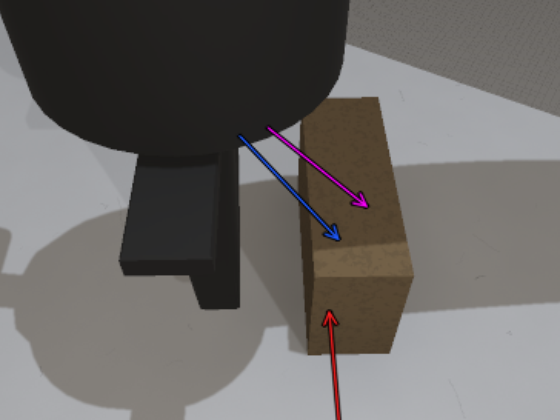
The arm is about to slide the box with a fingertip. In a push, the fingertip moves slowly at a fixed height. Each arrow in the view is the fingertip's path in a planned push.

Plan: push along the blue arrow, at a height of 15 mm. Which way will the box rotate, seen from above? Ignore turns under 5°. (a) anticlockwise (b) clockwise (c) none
b
